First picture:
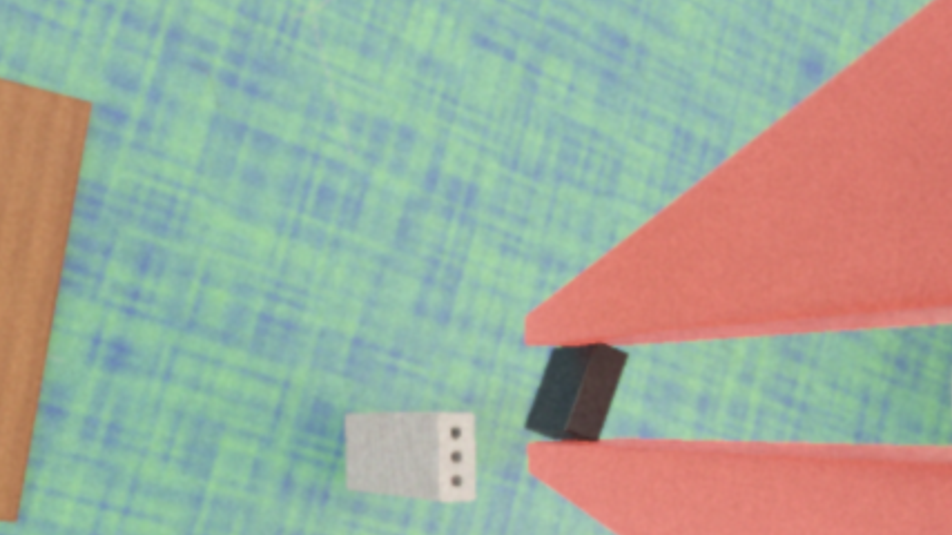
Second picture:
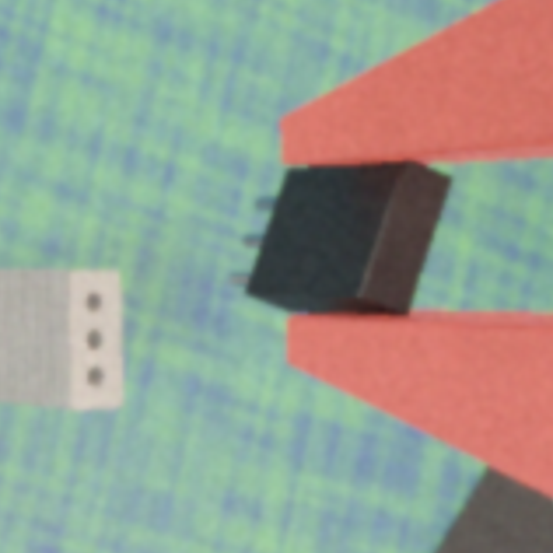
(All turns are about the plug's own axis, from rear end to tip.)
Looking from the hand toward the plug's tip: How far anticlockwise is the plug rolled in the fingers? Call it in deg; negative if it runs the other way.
-22
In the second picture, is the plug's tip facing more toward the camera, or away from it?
Away
